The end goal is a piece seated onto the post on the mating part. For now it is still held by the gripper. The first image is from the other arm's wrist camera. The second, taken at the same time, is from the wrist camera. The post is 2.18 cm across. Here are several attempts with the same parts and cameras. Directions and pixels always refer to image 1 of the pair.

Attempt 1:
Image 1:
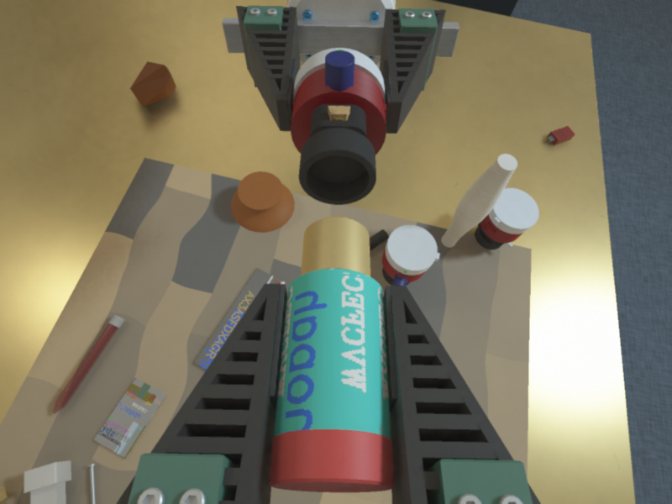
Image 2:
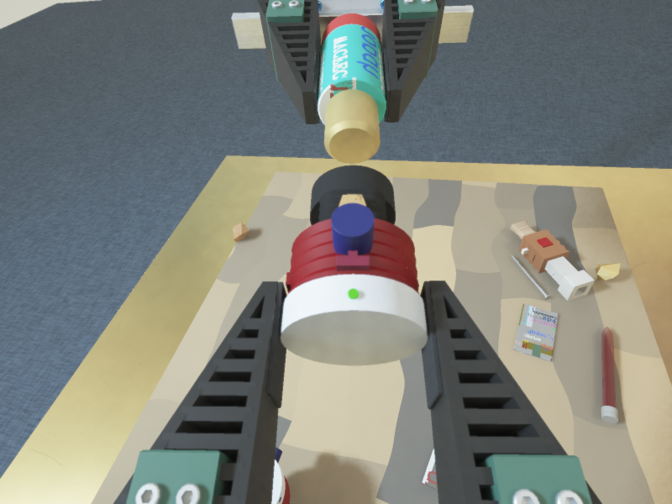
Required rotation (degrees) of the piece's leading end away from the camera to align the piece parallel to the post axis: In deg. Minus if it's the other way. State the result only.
0
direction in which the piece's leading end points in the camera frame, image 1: [-0.02, 0.82, -0.57]

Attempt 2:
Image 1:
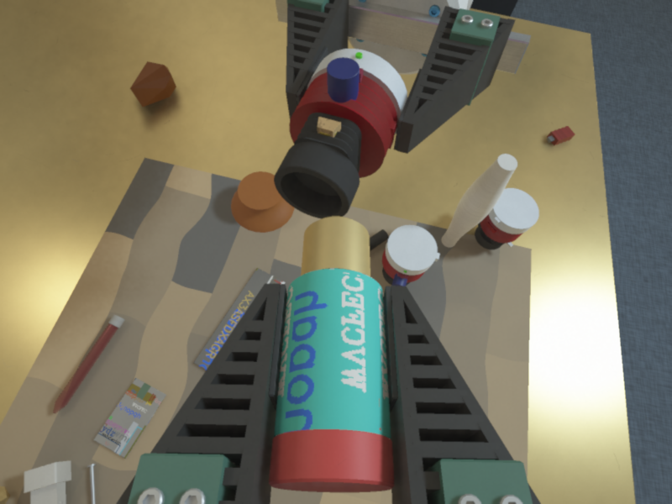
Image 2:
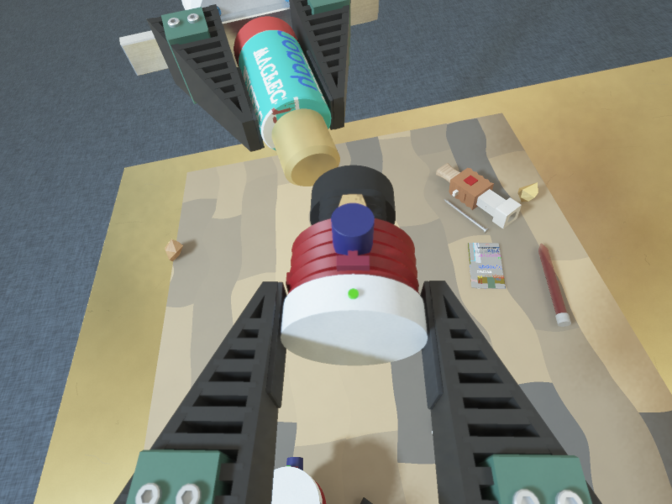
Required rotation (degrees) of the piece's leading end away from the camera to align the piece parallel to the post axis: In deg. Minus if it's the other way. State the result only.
-8
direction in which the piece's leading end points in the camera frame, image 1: [-0.35, 0.83, -0.44]

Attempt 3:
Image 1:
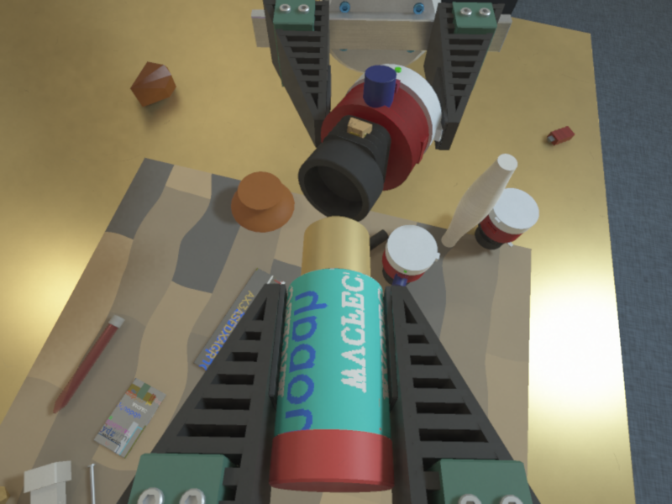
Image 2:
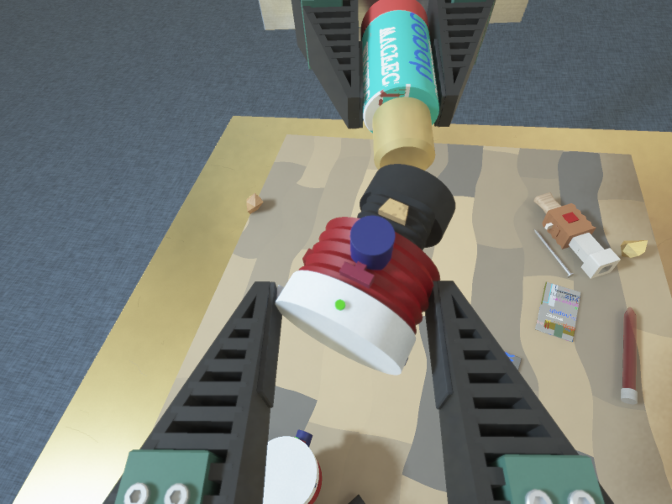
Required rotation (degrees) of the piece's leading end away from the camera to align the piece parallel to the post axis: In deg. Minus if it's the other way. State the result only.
1
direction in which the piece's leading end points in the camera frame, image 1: [-0.48, 0.71, -0.52]

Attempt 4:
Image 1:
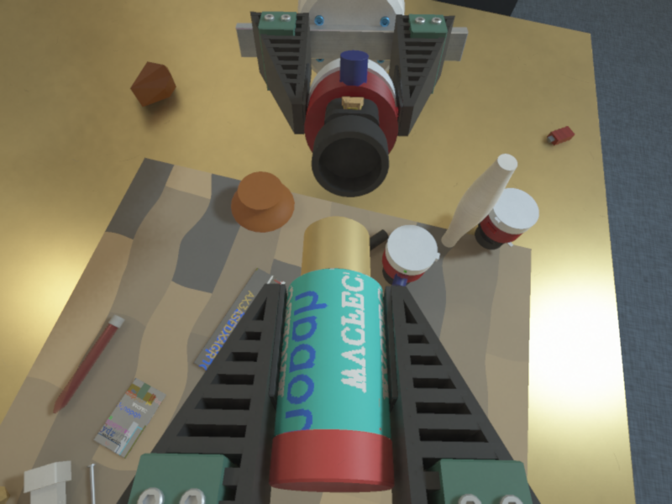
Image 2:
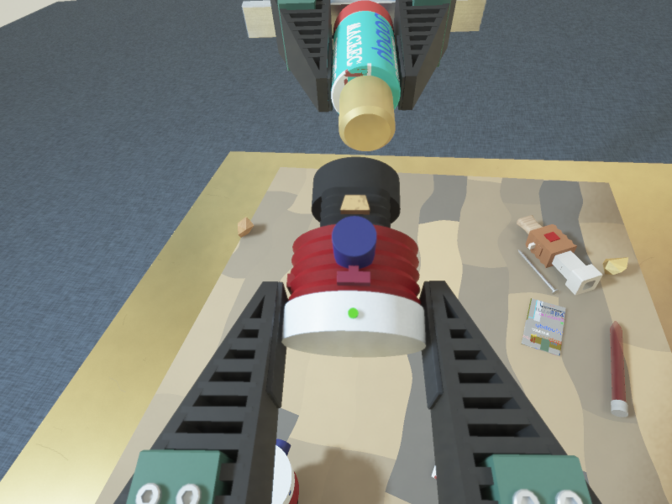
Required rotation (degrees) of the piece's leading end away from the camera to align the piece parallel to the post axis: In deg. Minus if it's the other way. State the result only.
11
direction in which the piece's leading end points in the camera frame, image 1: [-0.04, 0.70, -0.71]

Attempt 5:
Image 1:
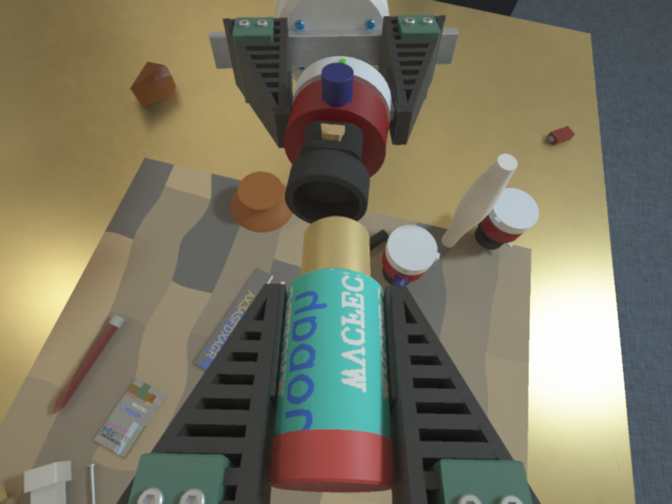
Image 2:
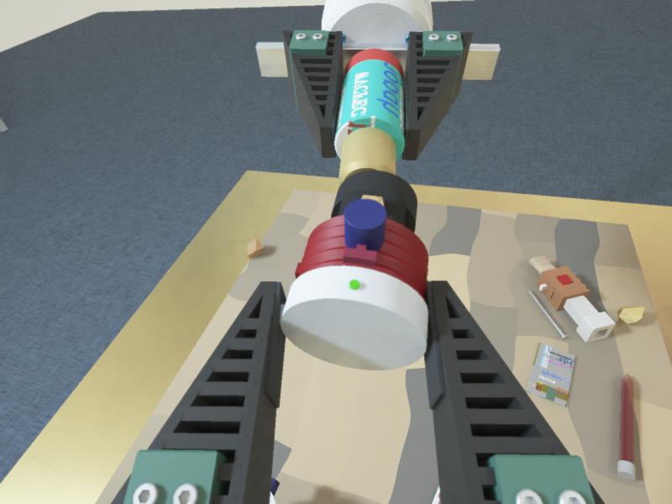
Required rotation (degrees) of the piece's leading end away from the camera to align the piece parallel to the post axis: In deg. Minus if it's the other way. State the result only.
-3
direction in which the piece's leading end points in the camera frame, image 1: [-0.11, 0.84, -0.53]
